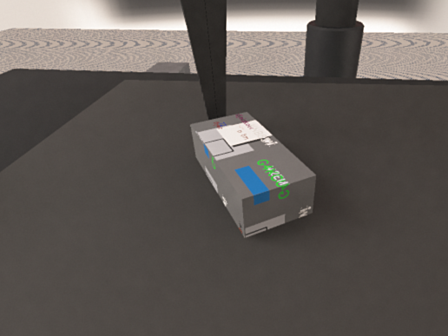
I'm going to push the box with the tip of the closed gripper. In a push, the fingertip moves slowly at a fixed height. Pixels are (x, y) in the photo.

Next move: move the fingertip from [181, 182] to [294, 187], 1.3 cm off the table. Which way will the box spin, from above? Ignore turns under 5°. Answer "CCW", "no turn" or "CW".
CCW

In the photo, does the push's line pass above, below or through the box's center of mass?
Below it

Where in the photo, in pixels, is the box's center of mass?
[246, 164]
